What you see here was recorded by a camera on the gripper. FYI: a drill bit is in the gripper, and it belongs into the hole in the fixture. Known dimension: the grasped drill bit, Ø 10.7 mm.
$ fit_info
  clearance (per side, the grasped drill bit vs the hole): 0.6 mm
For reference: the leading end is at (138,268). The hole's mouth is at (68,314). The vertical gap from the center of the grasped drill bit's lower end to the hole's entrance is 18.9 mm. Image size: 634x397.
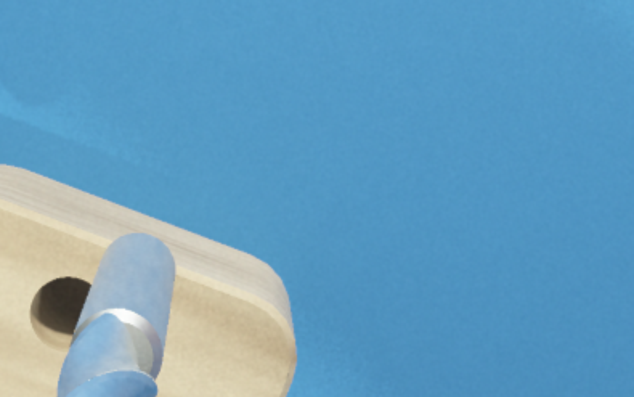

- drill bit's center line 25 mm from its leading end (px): (126,312)
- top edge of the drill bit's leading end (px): (138,238)
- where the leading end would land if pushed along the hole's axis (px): (145,240)
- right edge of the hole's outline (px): (107,314)
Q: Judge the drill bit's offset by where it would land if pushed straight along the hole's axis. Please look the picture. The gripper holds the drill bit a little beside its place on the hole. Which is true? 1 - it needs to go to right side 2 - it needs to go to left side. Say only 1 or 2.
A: 2
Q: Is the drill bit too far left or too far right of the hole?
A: right
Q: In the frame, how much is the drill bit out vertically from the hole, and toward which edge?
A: 11.7 mm, toward the top edge
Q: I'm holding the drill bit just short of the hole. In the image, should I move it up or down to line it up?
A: down
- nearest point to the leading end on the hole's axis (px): (55,348)
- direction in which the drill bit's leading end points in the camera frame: [0.00, -0.13, 0.99]
